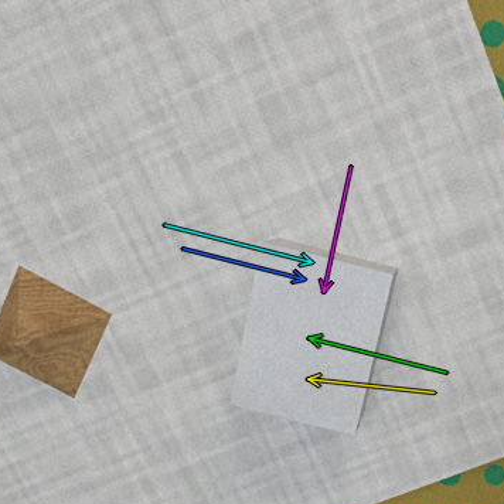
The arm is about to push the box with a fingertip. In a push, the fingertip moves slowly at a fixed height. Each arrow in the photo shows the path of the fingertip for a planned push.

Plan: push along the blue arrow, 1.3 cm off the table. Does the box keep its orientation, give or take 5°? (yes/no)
no
